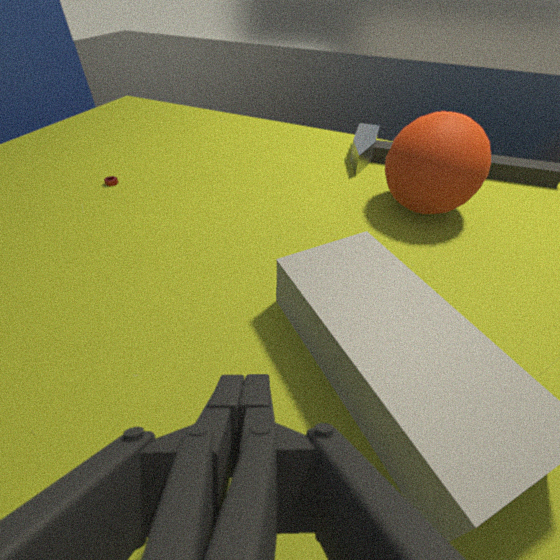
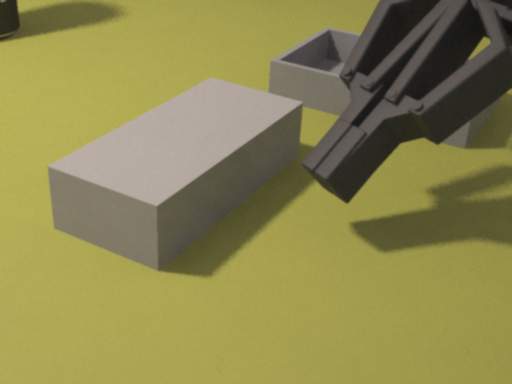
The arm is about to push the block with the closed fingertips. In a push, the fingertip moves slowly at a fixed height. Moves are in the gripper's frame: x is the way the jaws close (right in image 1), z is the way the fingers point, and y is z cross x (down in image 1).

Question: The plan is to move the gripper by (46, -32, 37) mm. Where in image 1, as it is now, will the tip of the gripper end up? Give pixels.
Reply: (345, 305)

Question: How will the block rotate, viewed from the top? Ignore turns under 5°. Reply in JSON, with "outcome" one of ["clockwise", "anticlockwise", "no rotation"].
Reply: {"outcome": "clockwise"}
